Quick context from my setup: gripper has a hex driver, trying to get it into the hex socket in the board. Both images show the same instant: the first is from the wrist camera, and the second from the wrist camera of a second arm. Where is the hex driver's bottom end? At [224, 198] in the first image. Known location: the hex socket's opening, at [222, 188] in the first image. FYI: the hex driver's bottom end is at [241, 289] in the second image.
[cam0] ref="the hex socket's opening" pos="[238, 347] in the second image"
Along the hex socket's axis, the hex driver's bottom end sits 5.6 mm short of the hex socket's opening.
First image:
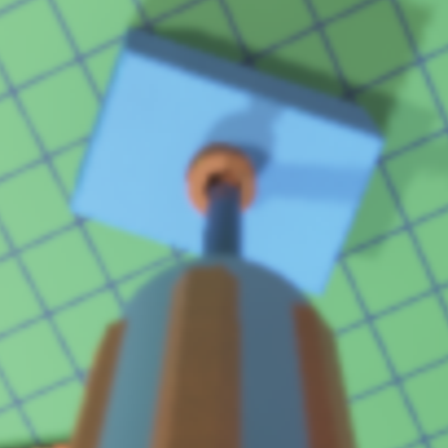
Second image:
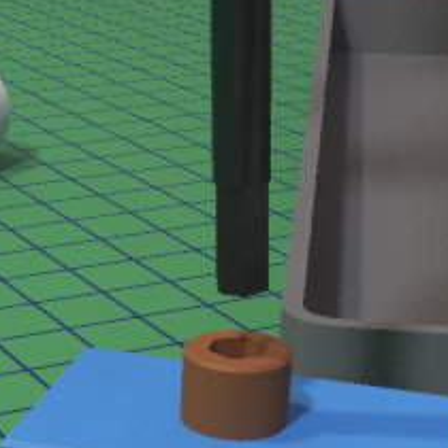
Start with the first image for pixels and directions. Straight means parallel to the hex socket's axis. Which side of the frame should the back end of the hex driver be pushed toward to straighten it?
Right
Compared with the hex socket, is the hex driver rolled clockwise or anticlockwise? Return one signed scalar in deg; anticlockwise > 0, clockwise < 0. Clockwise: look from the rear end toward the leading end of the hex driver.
+18
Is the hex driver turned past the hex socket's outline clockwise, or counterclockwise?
counterclockwise
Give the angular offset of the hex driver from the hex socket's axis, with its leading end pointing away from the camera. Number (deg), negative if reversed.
+2
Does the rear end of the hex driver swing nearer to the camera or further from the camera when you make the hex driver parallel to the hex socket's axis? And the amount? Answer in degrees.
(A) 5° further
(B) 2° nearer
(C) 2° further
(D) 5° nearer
C
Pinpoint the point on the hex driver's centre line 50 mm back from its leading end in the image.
[220, 316]
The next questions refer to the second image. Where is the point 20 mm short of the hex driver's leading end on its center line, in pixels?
[241, 64]
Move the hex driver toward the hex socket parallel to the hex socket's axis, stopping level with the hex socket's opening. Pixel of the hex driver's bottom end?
[238, 347]
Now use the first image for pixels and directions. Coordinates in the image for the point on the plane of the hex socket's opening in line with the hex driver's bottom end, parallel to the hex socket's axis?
[222, 188]
